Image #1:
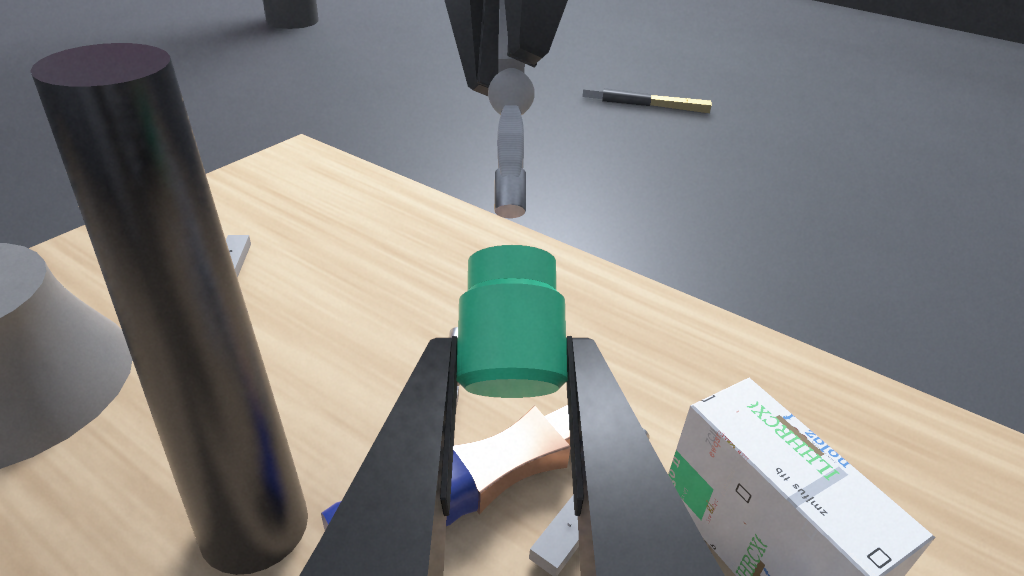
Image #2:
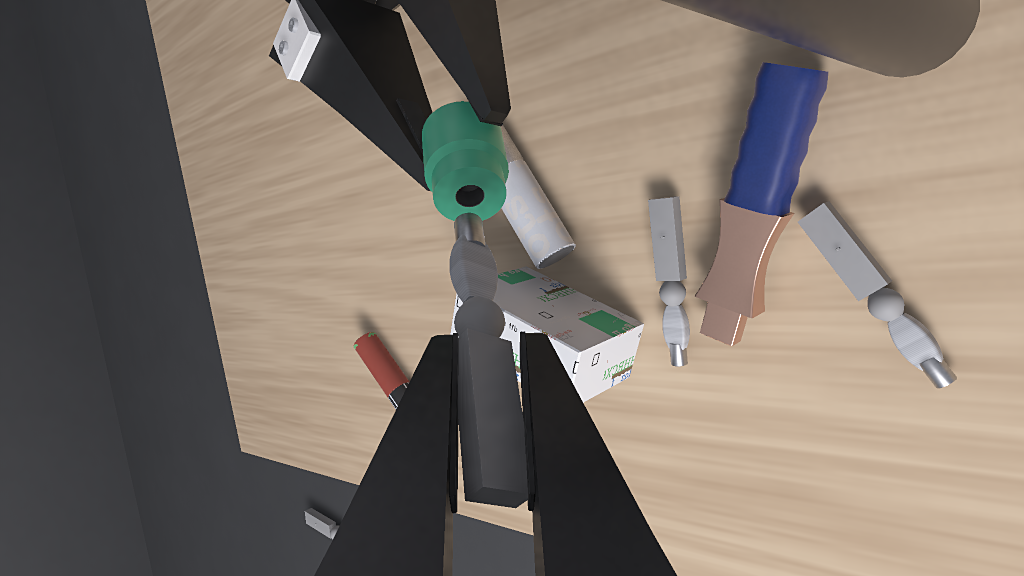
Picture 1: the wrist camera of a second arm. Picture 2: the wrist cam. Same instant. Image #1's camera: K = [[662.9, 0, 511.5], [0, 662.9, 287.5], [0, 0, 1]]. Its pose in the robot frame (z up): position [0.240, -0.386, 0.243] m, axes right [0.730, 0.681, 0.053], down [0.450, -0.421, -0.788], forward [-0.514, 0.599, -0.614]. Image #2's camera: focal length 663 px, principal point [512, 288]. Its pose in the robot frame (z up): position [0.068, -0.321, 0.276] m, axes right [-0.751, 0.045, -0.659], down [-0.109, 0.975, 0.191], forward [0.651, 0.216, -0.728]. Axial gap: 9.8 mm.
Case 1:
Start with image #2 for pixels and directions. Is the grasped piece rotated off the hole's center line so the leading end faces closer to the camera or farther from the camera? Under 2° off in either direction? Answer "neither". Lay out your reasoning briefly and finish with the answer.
Leading end at [468, 222]
50 mm back along its center line: [492, 433]
If it were straight, that would be at [494, 432]
The difference has a component of 1.1 px farther from the camera
At about 2.94 px/mm, that's 1.1 / 2.94 = 0.4 mm
Its rear end leans asin(0.4 / 50) = 0° that way
=> neither
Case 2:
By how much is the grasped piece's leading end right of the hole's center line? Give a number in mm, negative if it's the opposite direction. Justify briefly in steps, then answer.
Leading end at [468, 222], hole at [470, 196]
Gap along the axis ≈ 9.8 mm
Pushed straight in, it lands at [464, 192]
Its miss has a component of 5.2 px left
Scale that way ≈ 4.48 px/mm
Offset = 5.2 / 4.48 = 1.2 mm
=> -1.2
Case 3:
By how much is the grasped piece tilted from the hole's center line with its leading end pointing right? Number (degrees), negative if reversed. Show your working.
Leading end at [468, 222]
50 mm back along its center line: [492, 433]
If it were straight, that would be at [494, 432]
The difference has a component of 1.7 px left
At about 6.09 px/mm, that's 1.7 / 6.09 = 0.3 mm
Its rear end leans asin(0.3 / 50) = 0° that way
=> 0
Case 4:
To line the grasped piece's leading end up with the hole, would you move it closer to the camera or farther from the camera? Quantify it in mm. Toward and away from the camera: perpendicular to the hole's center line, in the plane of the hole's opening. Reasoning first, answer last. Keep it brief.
Image #2: leading end at [468, 222], hole at [470, 196]
Image #1: leading end at [510, 211], hole at [512, 262]
Let g be the gap along the axis, d the offset away from image #2's camera, and s the offset to the right in image #2
s ≈ -1.2 mm
In image #2 it looks 5.5 mm out along the axis: 0.66 g + 0.75 d = 5.5
In image #1 it looks 9.7 mm out along the axis: 0.93 g - 0.23 d - 0.31 s = 9.7
Solving: g = 9.7 mm, d = -1.2 mm
=> Farther, 1.2 mm
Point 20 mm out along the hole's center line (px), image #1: [512, 169]
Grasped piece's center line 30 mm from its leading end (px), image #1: [511, 80]
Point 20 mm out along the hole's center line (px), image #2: [478, 261]
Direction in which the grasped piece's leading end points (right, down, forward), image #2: [-0.12, -0.76, 0.64]
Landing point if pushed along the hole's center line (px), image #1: [509, 259]
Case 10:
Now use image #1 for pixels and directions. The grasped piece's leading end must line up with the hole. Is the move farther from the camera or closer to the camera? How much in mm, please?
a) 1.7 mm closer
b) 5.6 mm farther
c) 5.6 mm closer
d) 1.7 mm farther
d
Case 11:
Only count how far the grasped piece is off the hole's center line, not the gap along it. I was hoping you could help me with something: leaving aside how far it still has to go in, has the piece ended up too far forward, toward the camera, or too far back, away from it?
forward
